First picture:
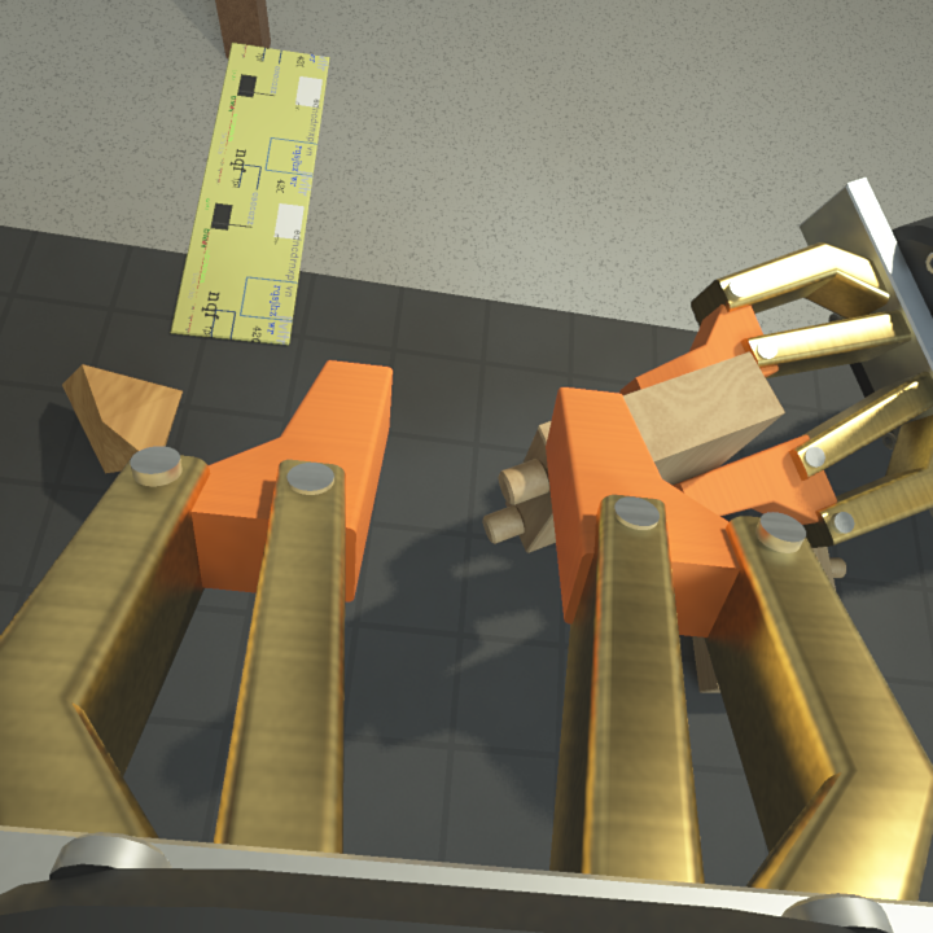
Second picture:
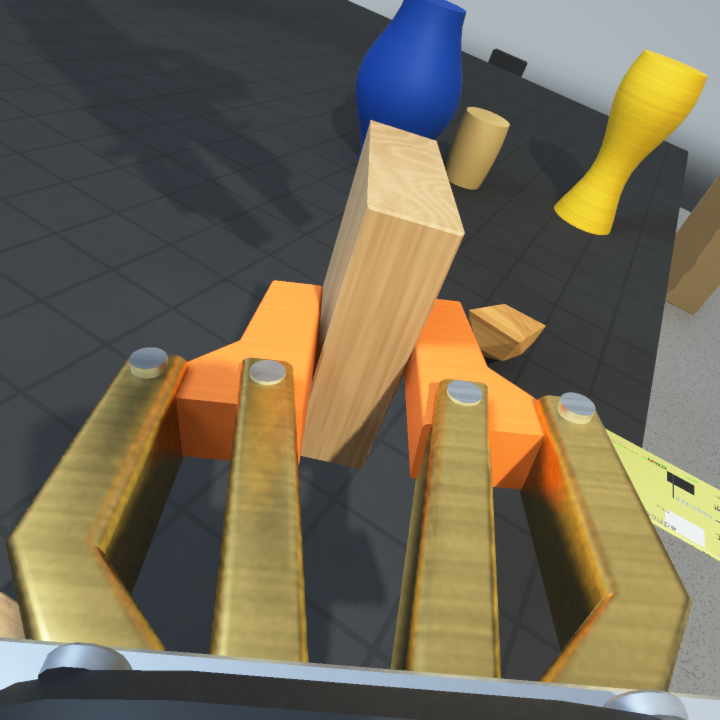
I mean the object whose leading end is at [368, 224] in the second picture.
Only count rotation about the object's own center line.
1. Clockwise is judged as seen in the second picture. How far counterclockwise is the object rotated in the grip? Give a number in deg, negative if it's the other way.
-9.8
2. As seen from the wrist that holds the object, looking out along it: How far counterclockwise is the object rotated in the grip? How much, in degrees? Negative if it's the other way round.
-9.8
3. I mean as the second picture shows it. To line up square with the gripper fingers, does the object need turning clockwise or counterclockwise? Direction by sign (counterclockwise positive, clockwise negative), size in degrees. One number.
9.8
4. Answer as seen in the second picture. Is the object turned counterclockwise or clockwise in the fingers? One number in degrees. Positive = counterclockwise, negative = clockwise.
-9.8
